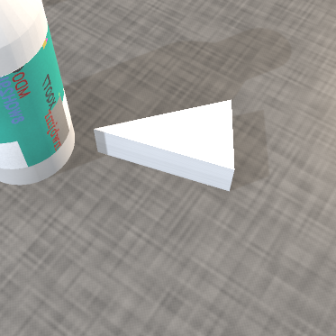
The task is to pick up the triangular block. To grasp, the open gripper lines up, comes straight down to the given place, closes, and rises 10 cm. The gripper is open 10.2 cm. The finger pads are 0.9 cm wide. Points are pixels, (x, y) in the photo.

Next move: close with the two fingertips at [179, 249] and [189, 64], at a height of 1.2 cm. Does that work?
Yes.
